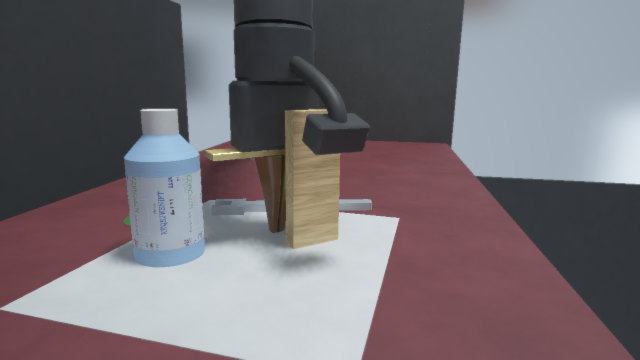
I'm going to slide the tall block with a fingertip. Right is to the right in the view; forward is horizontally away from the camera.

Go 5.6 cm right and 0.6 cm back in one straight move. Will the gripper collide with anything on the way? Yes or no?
Yes
